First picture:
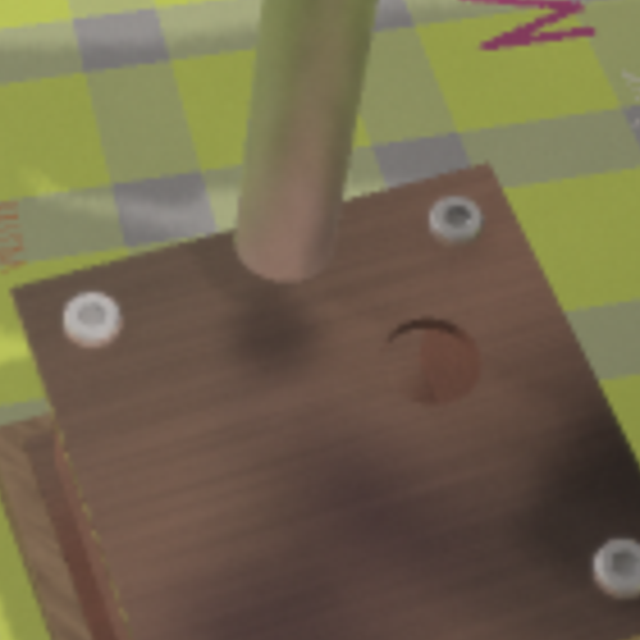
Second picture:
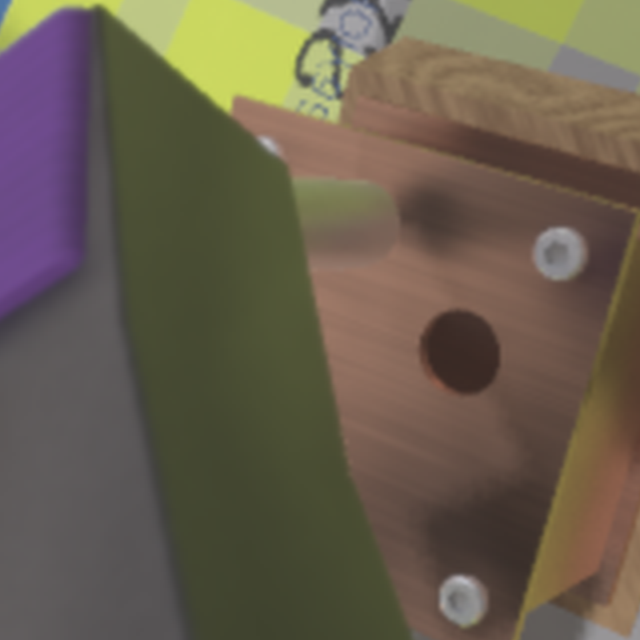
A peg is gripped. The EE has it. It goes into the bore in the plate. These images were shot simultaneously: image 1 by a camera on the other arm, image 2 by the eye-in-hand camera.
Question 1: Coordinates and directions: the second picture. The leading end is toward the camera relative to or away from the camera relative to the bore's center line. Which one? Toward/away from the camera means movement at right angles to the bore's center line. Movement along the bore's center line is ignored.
Away
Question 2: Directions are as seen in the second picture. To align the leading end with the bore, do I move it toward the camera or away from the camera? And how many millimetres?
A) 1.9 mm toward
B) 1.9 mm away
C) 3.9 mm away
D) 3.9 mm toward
D
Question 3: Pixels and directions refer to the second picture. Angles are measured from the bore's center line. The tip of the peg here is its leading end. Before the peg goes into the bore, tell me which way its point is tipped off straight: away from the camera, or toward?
Away
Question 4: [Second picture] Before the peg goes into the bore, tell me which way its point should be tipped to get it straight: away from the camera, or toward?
Toward
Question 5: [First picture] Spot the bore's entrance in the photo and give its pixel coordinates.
(431, 361)
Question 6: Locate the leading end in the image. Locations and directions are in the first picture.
(283, 249)
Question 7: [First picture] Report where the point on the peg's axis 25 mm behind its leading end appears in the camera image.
(315, 30)
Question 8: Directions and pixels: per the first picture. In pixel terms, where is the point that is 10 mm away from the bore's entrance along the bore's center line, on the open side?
(446, 296)
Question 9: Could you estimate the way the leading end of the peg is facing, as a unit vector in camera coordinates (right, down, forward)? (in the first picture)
[-0.12, 0.58, 0.80]
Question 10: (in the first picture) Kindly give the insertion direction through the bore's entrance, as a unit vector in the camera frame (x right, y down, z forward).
[-0.09, 0.51, 0.86]
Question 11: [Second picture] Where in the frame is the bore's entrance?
(459, 353)
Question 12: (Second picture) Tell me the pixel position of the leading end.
(362, 223)
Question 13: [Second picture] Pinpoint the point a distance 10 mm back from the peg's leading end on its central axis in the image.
(315, 224)
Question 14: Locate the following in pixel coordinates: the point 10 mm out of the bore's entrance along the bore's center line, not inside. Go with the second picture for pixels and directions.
(409, 366)
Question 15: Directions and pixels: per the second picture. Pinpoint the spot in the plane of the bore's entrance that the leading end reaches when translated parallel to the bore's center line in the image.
(395, 219)
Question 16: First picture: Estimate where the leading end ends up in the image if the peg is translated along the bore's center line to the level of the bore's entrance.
(278, 292)
